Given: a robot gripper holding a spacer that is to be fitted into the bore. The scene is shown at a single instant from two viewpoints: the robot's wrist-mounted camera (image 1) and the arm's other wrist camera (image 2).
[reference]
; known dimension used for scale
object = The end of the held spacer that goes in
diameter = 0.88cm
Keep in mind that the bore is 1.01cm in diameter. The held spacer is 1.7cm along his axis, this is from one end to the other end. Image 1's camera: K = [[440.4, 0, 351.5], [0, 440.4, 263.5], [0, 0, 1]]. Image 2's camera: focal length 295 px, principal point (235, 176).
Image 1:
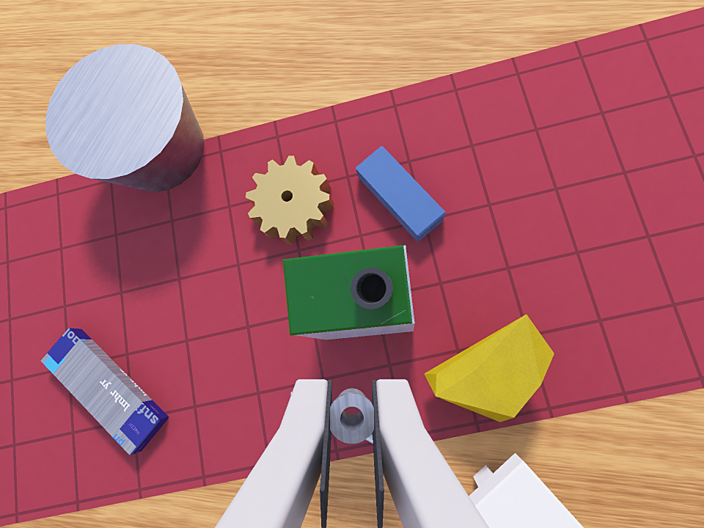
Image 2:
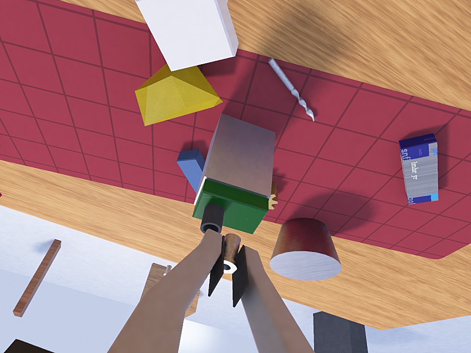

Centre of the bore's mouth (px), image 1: (371, 288)
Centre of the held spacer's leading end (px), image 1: (352, 404)
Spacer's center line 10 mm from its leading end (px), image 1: (352, 412)
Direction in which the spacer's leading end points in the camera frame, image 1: [0.00, 0.11, 0.99]
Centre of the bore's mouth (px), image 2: (210, 229)
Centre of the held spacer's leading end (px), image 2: (232, 238)
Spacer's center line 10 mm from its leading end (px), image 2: (228, 254)
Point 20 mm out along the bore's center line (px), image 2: (205, 255)
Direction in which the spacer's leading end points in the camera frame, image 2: [0.22, -0.66, 0.72]
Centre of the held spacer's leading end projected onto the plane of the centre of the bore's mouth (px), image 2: (237, 202)
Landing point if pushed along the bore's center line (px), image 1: (360, 384)
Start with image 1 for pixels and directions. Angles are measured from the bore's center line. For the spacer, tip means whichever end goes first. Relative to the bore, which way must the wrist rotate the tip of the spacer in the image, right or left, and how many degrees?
Right, 7 degrees
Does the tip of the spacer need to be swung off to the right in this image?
Yes.
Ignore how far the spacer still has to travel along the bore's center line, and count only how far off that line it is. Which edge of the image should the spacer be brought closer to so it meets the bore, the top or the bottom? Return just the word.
top
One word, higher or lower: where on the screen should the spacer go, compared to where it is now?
higher
